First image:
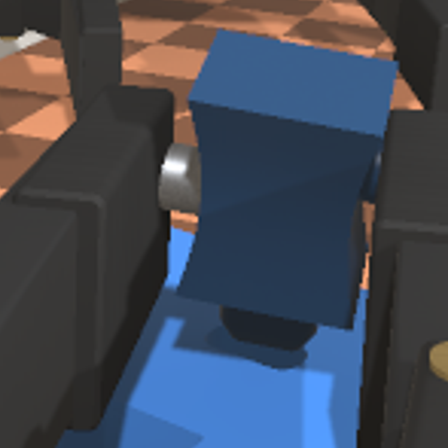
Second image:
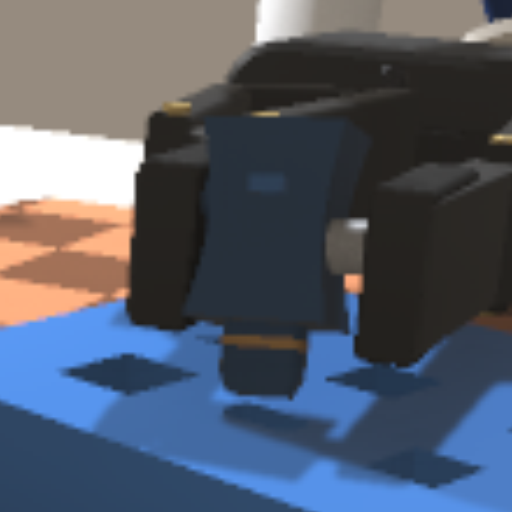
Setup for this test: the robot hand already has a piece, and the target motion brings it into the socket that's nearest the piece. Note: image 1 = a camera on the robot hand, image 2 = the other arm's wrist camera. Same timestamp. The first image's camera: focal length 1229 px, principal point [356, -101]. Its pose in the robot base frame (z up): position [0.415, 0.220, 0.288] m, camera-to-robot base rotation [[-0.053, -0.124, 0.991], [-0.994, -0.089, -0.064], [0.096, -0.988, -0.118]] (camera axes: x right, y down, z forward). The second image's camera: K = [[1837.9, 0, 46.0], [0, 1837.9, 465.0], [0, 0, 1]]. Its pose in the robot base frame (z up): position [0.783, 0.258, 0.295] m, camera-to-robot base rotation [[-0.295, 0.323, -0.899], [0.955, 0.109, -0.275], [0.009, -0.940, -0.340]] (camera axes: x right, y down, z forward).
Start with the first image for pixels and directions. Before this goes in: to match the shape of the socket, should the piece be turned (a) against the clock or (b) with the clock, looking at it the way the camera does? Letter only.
b
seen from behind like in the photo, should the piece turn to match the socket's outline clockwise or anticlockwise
clockwise
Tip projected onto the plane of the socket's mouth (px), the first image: [266, 352]
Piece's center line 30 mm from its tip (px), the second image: [283, 173]
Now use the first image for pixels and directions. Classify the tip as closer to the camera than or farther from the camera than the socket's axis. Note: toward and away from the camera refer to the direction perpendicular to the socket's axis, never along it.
Closer
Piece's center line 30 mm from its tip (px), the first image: [291, 127]
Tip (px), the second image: [259, 395]
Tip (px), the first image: [267, 332]
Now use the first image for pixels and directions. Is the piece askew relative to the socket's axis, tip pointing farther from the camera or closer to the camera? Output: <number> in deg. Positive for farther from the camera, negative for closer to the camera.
21
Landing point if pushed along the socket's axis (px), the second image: [258, 413]
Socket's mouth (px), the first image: [255, 346]
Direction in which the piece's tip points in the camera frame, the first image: [-0.12, 0.88, 0.47]
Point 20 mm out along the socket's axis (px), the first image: [270, 182]
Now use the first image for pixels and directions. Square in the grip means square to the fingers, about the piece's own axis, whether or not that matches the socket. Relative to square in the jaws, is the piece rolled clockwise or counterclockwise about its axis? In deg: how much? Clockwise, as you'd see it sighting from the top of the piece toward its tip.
Clockwise, 4°
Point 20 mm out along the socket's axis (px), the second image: [273, 270]
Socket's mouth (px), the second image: [265, 417]
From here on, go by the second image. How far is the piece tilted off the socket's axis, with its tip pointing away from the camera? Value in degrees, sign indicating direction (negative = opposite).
-21
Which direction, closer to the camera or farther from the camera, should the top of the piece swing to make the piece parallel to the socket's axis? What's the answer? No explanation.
Closer
